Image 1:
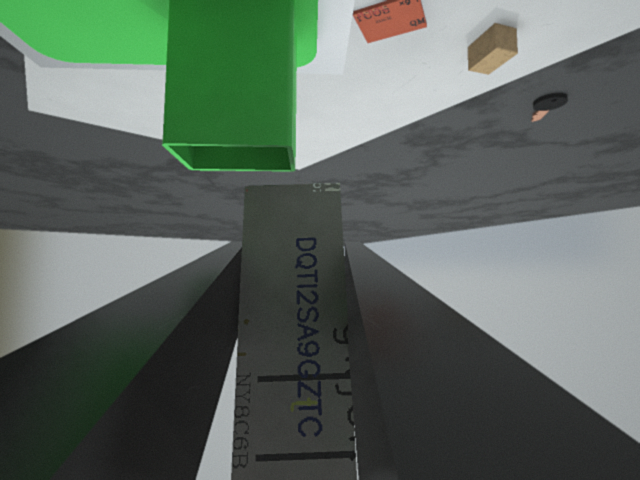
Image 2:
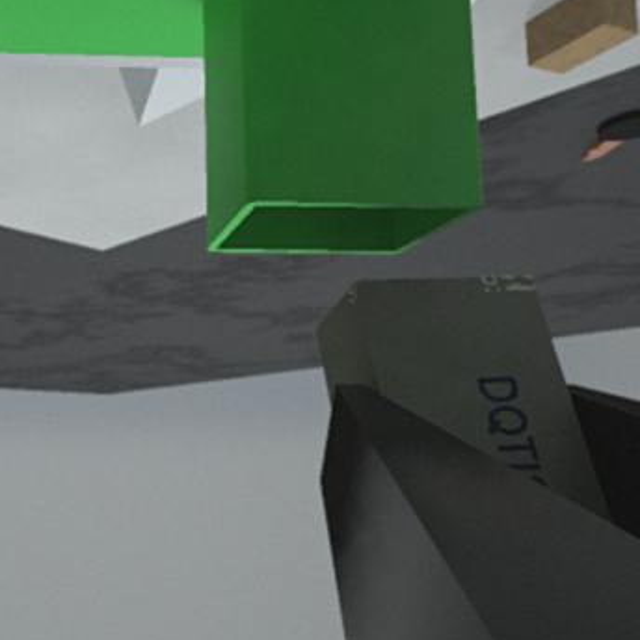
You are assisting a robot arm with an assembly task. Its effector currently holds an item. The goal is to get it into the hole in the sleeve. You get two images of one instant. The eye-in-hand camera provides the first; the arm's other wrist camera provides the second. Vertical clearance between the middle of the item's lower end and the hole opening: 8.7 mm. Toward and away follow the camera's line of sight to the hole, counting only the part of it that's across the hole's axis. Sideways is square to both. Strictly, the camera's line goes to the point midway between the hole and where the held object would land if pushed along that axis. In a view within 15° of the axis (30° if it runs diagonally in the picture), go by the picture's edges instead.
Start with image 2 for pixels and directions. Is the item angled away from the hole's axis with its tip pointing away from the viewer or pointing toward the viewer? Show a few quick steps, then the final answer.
If it were straight, the item would be seen about 79° from end-on
It's seen about 67° from end-on
Its rear end leans 79 - 67 = 12° toward the viewer, so its tip points away from the viewer
So: Away
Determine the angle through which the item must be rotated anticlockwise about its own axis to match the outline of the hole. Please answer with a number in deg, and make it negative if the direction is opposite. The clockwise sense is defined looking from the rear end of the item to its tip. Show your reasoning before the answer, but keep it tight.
Across its tip, its midline runs from (333, 305) to (497, 299)
Matched to the hole, that would run from (334, 303) to (495, 300)
So it's rolled about 2° anticlockwise
So: -2
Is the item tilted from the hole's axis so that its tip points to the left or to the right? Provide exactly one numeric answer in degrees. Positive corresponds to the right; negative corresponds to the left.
-9
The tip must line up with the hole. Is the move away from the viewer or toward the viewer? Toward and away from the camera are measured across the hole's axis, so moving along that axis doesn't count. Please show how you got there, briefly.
Image 2: tip at (415, 302), hole at (332, 230)
Image 1: tip at (294, 197), hole at (235, 159)
Let g be the gap along the axis, d the offset away from image 2's camera, and s the offset to the right in image 2
s ≈ 10.5 mm
In image 2 it looks 11.9 mm out along the axis: 0.96 g + 0.29 d - 0.02 s = 11.9
In image 1 it looks 16.3 mm across the axis (right is positive): 0.64 d + 0.77 s = 16.3
Solving: g = 8.7 mm, d = 12.8 mm
So: Toward
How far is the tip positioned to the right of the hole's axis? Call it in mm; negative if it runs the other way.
10.5
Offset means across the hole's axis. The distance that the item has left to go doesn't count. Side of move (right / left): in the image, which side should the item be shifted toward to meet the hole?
Left
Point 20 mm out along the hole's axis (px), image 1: (233, 234)
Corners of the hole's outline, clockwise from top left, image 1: (167, 145), (287, 147), (291, 170), (192, 168)
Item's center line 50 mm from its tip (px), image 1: (296, 389)
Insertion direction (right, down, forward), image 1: [0.00, -1.00, 0.10]
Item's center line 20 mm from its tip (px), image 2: (447, 429)
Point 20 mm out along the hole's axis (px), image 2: (337, 371)
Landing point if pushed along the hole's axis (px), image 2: (412, 246)
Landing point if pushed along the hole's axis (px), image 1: (295, 167)
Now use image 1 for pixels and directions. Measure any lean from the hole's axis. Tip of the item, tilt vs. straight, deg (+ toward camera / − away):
-16°
